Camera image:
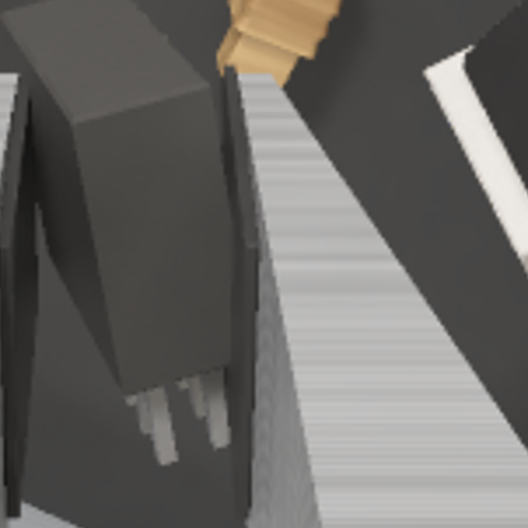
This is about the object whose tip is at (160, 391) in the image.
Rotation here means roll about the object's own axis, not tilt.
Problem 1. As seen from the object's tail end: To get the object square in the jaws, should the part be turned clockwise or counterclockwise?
Clockwise

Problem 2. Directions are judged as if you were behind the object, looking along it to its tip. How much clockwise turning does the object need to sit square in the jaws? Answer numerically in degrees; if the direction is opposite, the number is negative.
16

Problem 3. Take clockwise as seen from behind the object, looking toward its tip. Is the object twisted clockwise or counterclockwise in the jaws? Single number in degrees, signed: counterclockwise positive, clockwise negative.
16

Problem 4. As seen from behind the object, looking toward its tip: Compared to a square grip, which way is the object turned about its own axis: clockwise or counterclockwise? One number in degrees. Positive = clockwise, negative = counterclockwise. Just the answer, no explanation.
-16
